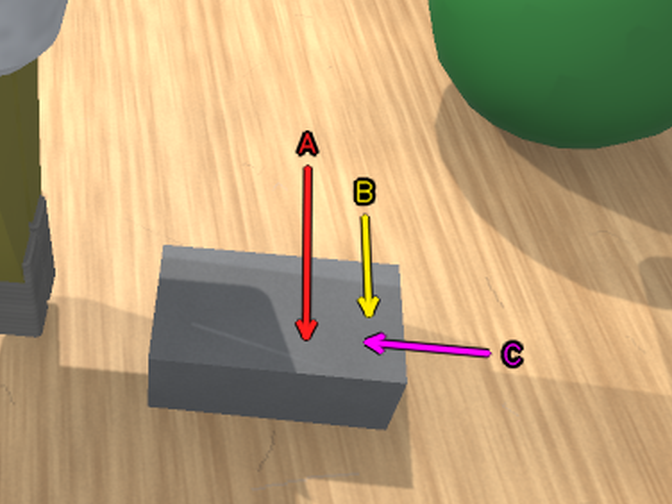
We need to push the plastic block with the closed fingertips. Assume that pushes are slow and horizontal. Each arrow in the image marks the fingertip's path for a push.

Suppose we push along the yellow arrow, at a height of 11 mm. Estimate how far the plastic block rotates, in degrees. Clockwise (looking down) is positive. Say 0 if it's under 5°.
27
